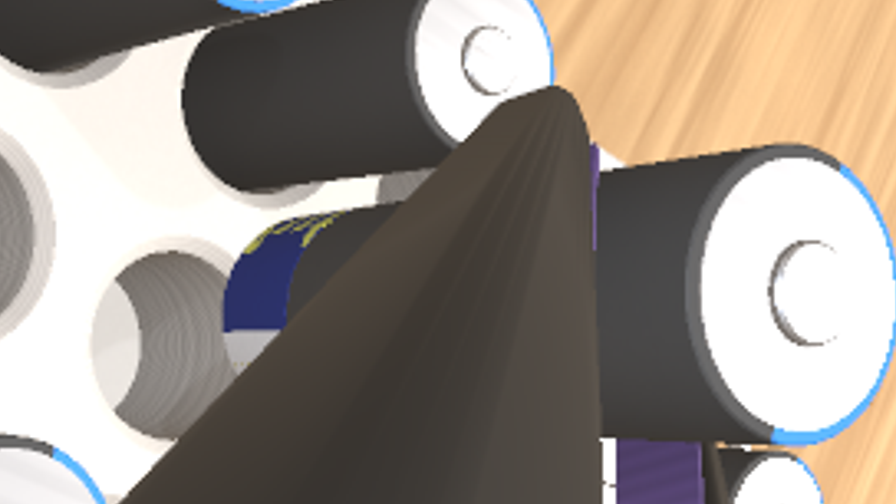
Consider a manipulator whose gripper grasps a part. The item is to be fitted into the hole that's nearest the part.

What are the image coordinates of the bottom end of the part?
(312, 318)
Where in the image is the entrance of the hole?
(181, 346)
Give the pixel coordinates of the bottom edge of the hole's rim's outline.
(182, 441)
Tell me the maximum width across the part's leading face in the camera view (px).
204 px
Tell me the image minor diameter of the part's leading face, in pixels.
178 px
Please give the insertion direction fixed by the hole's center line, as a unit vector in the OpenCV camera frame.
[-0.73, 0.10, 0.68]
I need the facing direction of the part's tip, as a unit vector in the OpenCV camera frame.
[-0.64, 0.12, 0.76]
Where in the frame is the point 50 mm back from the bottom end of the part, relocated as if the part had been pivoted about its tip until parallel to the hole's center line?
(678, 310)
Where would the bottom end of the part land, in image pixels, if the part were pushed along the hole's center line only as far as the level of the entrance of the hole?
(163, 319)
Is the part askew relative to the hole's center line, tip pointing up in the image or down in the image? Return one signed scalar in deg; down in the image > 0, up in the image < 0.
1
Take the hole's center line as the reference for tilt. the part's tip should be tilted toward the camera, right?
yes
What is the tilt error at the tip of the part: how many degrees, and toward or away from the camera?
7° away from the camera
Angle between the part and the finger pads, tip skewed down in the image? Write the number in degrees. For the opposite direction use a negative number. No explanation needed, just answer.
10
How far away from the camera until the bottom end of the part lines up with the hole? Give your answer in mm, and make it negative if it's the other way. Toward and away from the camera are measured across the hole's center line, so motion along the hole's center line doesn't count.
2.4
